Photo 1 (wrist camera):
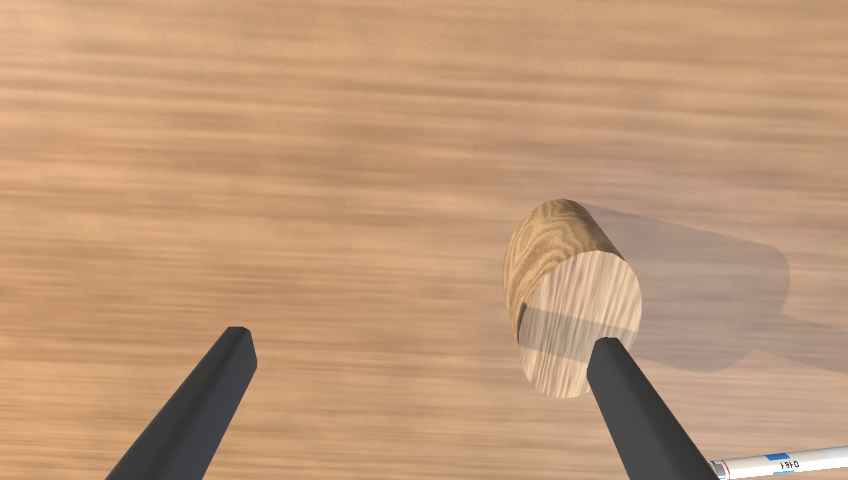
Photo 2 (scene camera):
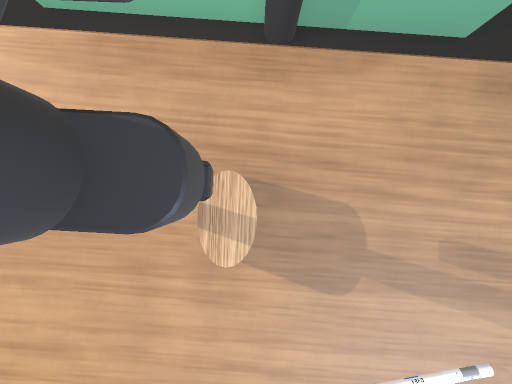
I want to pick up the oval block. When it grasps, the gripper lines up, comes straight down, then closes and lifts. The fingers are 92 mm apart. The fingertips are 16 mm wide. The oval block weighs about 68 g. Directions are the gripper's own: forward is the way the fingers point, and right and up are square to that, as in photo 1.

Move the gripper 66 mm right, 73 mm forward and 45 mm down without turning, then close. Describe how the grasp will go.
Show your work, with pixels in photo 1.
Open fingertips: (464, 313) and (657, 319)
Their height above the table: 10 mm
Way in: clear.
The fingers overlap it by 34 mm from their tips.
Width at the pads: 40 mm
Once gripped, the pads press on it about 15° from head-on.
Weight: about 68 g
Center of mass: (562, 297), 20 mm horizontally from the middle of where it's gripped
The pads can hold that.
Answer: It's held firmly, and lifts cleanly.

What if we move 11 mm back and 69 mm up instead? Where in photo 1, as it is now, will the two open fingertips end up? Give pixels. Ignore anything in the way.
(160, 89) and (699, 103)

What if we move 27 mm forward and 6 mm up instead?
(281, 273) and (567, 281)
